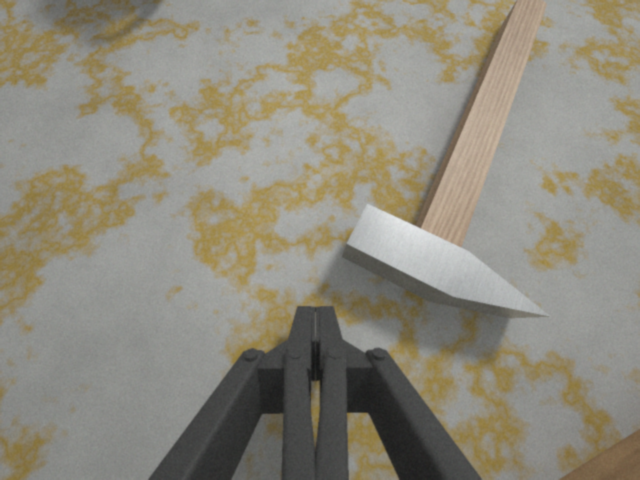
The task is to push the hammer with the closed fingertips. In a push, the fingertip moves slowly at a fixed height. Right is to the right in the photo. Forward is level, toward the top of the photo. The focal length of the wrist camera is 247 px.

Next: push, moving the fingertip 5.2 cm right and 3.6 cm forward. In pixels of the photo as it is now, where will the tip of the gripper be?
(413, 253)

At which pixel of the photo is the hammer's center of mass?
(431, 236)

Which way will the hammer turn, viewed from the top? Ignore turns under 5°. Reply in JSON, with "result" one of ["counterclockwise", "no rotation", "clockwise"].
{"result": "no rotation"}
